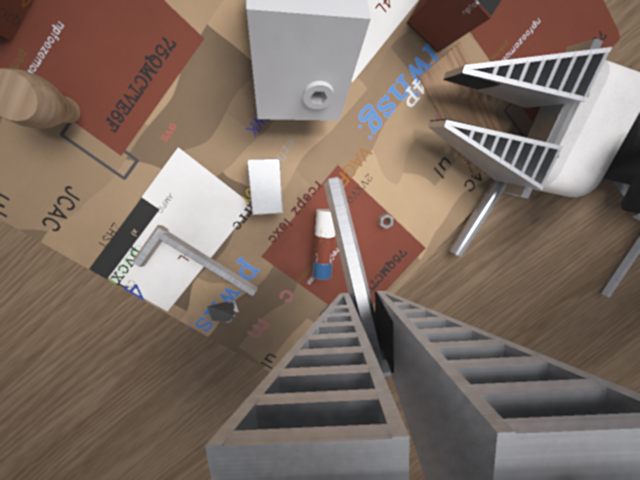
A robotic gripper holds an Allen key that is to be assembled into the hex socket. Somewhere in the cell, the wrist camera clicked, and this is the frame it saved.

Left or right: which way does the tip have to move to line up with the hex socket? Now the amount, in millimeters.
Left, 2.2 mm
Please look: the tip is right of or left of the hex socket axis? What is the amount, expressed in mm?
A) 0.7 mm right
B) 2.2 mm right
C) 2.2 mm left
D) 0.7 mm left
B
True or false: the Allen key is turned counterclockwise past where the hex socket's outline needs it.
True
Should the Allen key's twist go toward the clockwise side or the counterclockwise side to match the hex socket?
clockwise
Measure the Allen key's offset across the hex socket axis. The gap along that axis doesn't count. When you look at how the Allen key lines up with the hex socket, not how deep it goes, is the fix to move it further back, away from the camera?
No
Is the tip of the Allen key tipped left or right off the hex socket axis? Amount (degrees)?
Left, 6 degrees
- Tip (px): (332, 181)
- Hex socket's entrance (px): (318, 97)
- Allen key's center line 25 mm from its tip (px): (345, 234)
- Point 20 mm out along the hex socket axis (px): (322, 133)
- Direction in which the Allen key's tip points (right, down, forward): [-0.19, -0.94, 0.27]
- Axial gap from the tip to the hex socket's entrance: 43.5 mm
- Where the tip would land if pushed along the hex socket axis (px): (323, 100)
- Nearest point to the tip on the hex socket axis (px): (327, 180)
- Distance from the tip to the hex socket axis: 2.9 mm
